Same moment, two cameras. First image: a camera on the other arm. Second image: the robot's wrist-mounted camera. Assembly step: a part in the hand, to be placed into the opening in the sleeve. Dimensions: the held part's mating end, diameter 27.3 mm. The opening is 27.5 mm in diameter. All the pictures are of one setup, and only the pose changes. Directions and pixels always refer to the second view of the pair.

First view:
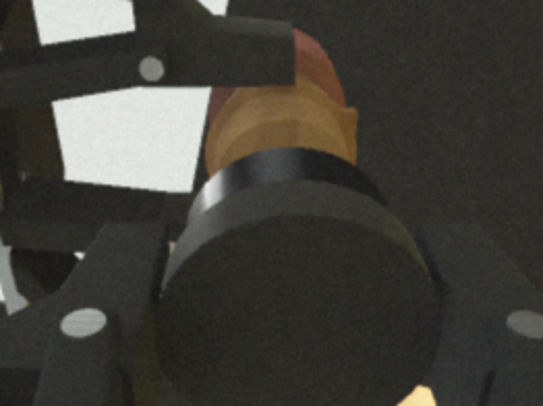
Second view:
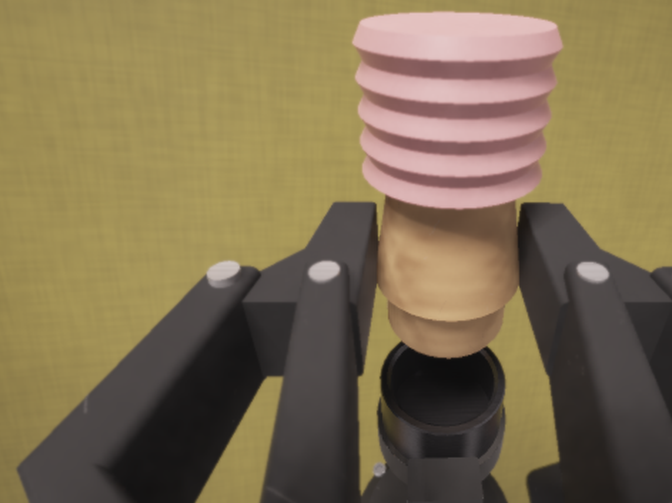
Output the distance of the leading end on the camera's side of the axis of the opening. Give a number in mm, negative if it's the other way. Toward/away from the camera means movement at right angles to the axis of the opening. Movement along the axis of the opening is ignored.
0
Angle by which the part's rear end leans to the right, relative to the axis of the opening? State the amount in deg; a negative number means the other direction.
0
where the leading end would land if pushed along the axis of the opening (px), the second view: (442, 374)
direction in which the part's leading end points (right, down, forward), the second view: [-0.01, 0.86, 0.51]

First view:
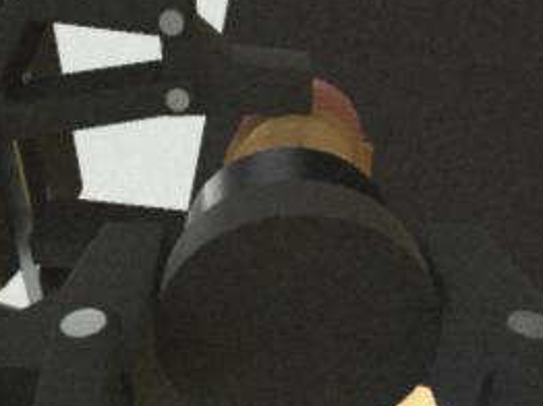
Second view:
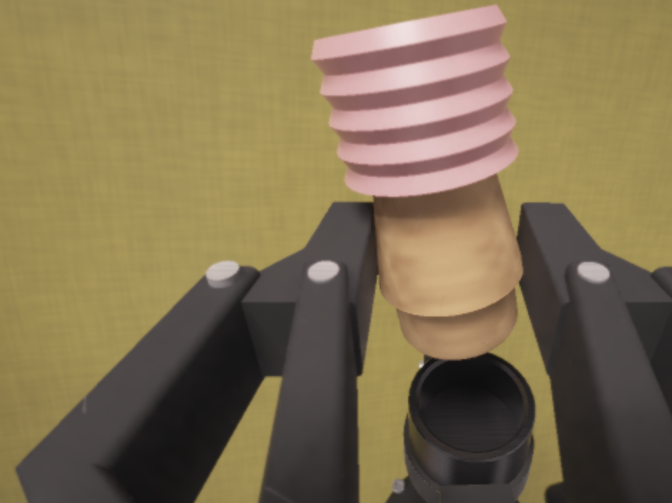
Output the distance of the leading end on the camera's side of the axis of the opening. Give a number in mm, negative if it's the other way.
-1
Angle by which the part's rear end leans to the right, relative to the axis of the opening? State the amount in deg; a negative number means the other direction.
-11
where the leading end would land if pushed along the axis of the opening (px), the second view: (454, 391)
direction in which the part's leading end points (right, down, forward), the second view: [0.17, 0.90, 0.41]

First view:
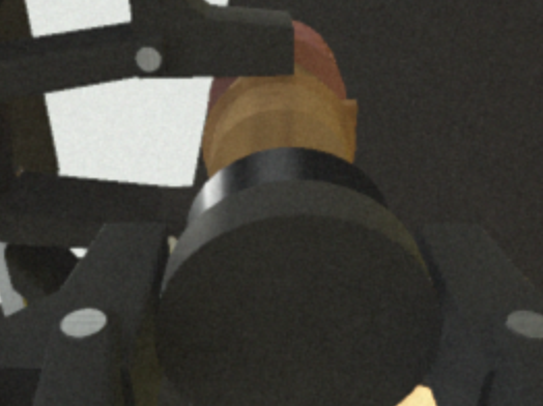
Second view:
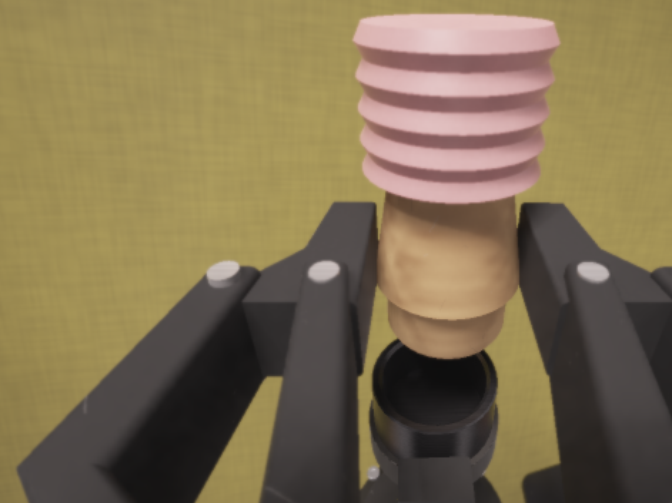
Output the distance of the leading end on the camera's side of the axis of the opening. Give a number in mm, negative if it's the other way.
1
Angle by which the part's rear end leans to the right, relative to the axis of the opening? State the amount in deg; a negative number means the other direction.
0
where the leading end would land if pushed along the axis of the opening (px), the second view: (443, 375)
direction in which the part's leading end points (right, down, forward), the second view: [-0.01, 0.88, 0.48]
